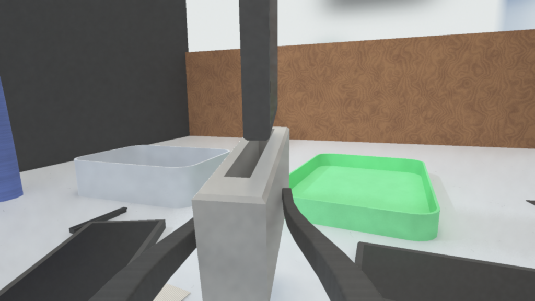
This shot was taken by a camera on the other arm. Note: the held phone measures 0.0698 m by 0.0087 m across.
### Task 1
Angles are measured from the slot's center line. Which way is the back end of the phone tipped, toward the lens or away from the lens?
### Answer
Away from the lens
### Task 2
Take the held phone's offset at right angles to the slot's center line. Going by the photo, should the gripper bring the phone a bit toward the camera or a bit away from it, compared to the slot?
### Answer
A bit away from the camera, 6.8 mm.
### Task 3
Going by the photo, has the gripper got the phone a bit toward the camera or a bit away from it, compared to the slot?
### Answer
A bit toward the camera, 6.8 mm.
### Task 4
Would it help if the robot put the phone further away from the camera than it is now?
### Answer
Yes
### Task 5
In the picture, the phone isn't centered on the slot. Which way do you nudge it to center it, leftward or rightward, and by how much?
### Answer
Leftward, 4.7 mm
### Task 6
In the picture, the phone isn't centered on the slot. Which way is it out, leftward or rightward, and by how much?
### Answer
Rightward, 4.7 mm
